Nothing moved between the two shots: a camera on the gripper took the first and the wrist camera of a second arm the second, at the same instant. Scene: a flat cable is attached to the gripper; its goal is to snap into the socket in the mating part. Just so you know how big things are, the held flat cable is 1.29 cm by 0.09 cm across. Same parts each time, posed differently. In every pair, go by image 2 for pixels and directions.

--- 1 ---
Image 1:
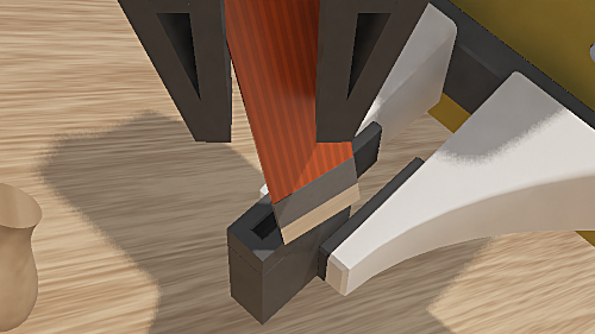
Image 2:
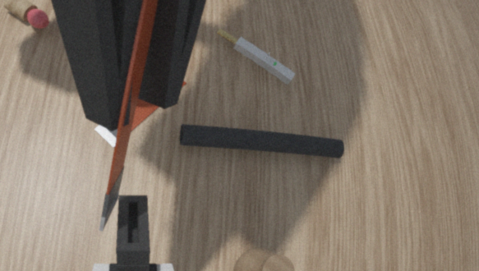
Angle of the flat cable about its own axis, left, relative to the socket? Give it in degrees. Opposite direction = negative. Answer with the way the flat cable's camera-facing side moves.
13
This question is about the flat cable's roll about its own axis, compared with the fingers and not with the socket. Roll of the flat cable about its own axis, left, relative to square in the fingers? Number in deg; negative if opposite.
-31
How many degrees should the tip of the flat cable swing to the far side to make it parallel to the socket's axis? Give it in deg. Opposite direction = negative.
3
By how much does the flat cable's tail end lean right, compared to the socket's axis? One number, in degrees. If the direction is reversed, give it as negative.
11
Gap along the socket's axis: 2 mm

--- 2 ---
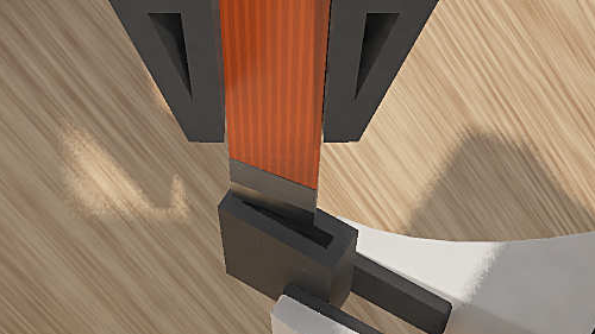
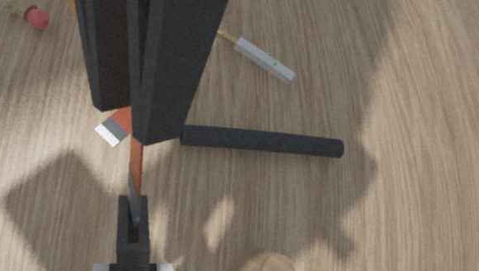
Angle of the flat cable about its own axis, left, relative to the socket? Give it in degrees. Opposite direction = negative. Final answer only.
-8
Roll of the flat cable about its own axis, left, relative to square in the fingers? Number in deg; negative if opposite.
24
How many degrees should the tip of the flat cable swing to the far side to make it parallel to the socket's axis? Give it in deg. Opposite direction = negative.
1
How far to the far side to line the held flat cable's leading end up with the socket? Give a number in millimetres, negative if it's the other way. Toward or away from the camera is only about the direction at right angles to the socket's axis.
-2
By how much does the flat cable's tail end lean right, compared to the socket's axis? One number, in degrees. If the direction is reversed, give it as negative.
2
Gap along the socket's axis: 1 mm

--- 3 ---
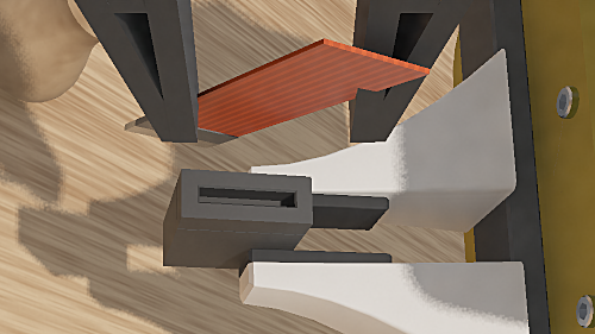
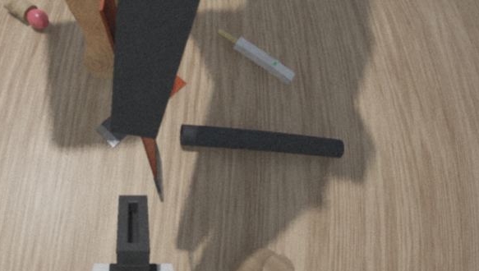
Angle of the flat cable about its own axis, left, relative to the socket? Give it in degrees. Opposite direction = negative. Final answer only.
2
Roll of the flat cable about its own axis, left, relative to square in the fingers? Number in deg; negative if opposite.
6
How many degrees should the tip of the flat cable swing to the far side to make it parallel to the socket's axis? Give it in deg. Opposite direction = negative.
-18
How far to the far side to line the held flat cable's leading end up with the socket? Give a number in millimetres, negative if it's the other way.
-13
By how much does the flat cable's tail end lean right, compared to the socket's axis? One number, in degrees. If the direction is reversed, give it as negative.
-12
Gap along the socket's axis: 3 mm

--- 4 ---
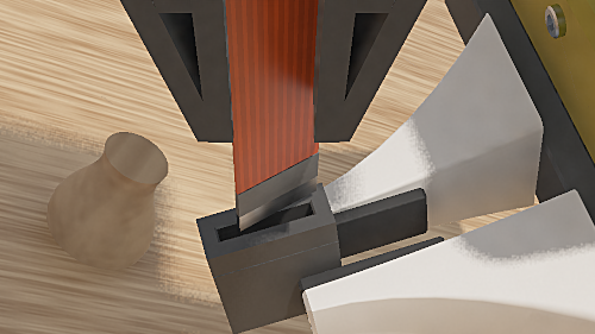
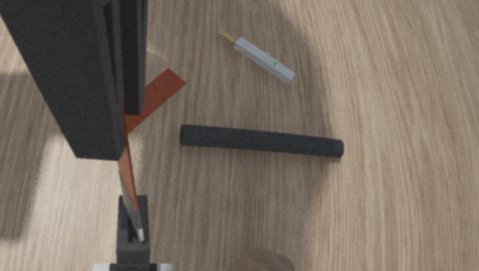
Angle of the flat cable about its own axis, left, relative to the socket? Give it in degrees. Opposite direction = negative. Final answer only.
-17
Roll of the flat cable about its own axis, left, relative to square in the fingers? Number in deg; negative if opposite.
-32
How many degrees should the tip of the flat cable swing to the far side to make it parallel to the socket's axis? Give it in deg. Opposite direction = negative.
-6
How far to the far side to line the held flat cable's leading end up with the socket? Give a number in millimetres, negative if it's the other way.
2
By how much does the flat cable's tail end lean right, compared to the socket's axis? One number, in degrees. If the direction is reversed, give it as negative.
-6
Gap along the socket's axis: 2 mm
